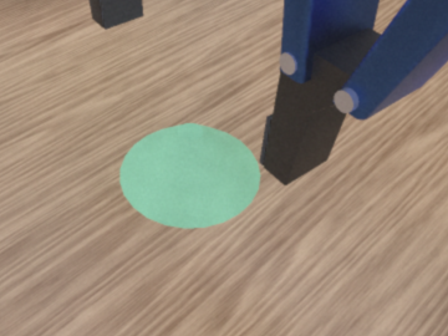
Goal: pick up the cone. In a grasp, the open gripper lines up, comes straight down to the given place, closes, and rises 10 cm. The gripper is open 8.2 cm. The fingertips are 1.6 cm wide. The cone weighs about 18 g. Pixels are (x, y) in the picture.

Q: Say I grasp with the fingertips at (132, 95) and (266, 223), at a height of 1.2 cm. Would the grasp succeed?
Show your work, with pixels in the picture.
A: Way in: clear.
The fingers overlap it by 0.9 cm from their tips.
They meet a corner or a slope.
That's too steep for friction to hold.
Answer: No
